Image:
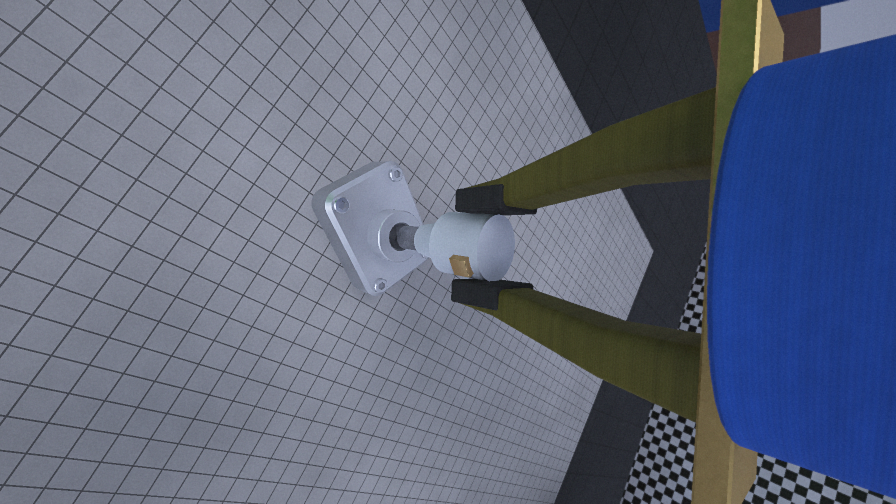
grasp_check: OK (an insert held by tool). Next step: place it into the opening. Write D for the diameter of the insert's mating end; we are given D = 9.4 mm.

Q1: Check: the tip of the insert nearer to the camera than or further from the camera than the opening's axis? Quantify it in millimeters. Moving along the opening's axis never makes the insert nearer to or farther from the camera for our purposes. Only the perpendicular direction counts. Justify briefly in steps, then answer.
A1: Tip at (405,237), opening at (401,236)
Gap along the axis ≈ 0.8 mm
Pushed straight in, it lands at (404,236)
Its miss has a component of 2.9 px further from the camera
Scale that way ≈ 2.02 px/mm
Offset = 2.9 / 2.02 = 1.4 mm
Answer: 1.4 mm further

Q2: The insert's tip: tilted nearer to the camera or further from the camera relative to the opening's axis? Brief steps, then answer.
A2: If it were straight, the insert would be seen about 36° from end-on
It's seen about 43° from end-on
Its rear end leans 43 - 36 = 7° further from the camera, so its tip points nearer to the camera
Answer: nearer

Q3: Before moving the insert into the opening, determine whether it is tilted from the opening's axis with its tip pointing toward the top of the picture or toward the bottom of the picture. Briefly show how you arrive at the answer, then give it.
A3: Tip at (405,237)
30 mm back along its center line: (463,244)
If it were straight, that would be at (455,248)
The difference has a component of 5.6 px toward the top of the picture
At about 2.86 px/mm, that's 5.6 / 2.86 = 2.0 mm
Its rear end leans asin(2.0 / 30) = 4° that way, so its tip points toward the bottom of the picture
Answer: down
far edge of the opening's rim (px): (411,239)
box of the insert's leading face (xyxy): [396, 226, 413, 247]
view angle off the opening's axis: 36 degrees
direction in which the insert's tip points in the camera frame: [-0.75, -0.11, 0.65]
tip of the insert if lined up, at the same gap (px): (402,237)
